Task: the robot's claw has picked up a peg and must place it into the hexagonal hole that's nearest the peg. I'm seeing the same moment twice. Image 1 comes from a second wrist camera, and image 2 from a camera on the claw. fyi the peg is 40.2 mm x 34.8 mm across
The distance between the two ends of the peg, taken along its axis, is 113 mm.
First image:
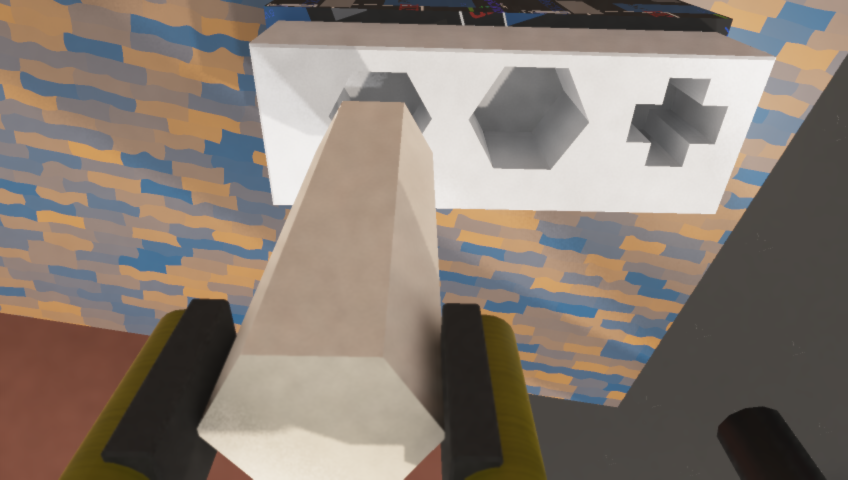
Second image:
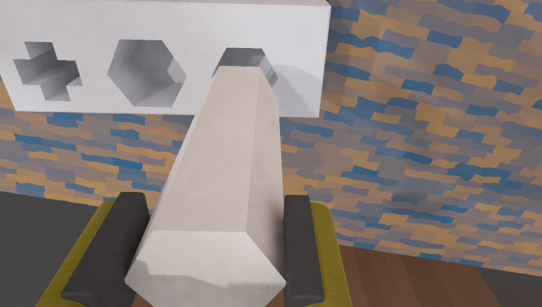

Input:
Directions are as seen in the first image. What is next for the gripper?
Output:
It's lined up and straight, so push it straight in.
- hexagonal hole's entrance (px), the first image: (380, 117)
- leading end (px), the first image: (374, 151)
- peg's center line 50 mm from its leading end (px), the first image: (360, 226)
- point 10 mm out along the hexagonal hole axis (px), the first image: (378, 126)
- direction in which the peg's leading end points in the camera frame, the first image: [0.00, -0.55, 0.84]
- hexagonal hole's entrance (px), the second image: (244, 77)
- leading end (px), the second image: (240, 98)
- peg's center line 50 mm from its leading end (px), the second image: (231, 147)
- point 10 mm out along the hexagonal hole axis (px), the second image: (243, 83)
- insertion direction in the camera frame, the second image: [0.00, -0.54, 0.84]
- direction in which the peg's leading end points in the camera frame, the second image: [0.00, -0.54, 0.84]
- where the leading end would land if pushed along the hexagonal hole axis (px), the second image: (244, 76)
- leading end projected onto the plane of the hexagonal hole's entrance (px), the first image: (380, 118)
